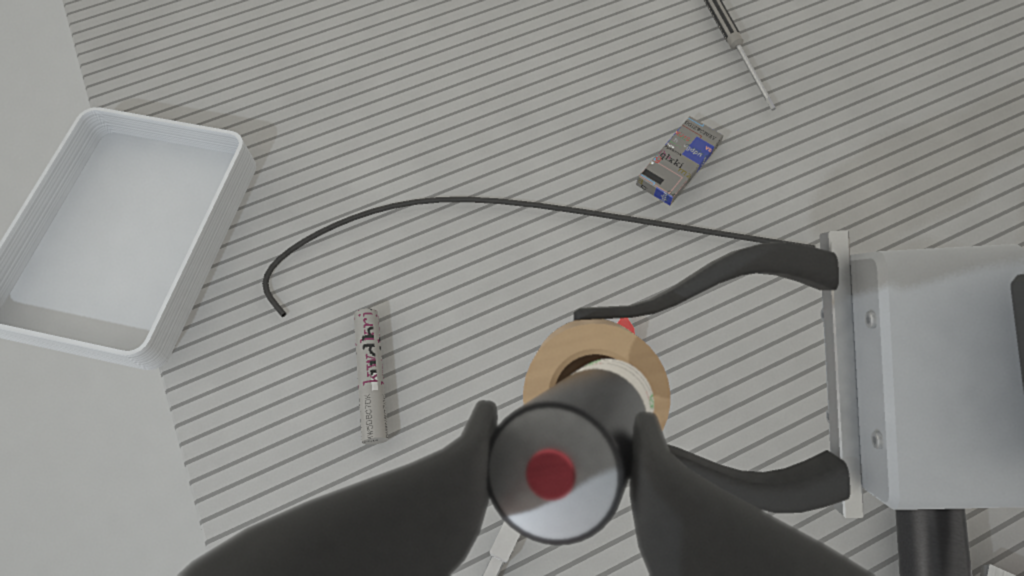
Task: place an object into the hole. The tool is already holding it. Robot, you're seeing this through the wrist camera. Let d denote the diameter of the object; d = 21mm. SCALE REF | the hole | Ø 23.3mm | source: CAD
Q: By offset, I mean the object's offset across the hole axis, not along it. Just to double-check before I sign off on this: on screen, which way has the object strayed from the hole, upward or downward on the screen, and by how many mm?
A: Upward, 2.1 mm

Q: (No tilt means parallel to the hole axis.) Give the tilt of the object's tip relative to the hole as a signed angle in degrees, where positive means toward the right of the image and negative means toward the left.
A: +10°

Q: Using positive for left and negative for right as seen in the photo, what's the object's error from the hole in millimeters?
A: -2.6 mm

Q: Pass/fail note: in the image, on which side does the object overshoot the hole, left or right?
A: Right
